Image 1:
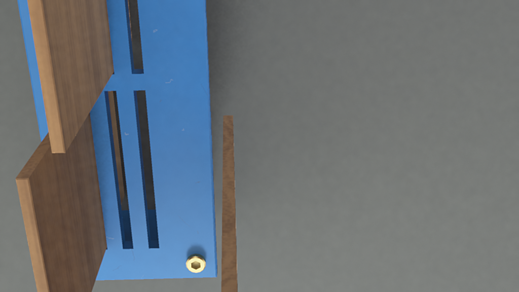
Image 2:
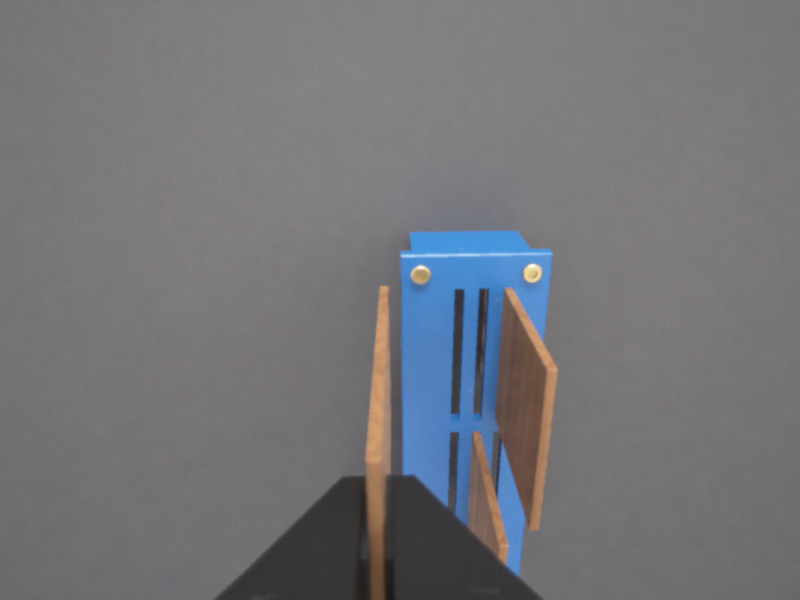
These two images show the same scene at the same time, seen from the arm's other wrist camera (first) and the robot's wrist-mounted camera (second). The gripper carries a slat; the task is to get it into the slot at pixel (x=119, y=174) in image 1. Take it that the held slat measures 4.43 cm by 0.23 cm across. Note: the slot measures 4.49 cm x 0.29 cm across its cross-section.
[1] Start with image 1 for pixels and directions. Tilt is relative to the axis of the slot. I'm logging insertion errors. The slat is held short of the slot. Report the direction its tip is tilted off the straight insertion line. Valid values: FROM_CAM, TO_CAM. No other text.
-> TO_CAM

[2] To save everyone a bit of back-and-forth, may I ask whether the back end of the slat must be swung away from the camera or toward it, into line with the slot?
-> Toward

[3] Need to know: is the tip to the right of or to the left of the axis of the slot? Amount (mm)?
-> right, 28.2 mm

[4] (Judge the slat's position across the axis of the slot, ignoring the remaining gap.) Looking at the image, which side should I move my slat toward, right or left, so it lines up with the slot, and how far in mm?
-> Left, 28.2 mm
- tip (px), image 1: [230, 196]
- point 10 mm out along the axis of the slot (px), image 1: [112, 193]
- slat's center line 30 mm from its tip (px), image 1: [231, 272]
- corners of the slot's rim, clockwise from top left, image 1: [104, 90], [116, 90], [133, 248], [122, 249]
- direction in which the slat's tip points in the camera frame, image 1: [-0.04, -0.45, 0.89]
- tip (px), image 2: [385, 359]
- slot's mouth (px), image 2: [480, 358]
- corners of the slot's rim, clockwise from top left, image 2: [479, 288], [489, 288], [481, 420], [472, 421]
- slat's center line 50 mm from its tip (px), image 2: [381, 474]
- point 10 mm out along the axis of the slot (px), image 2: [485, 375]
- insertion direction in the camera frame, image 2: [-0.02, -0.39, 0.92]
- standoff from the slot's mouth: 6.1 mm
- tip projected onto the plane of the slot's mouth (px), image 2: [385, 348]
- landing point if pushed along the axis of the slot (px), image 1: [230, 185]
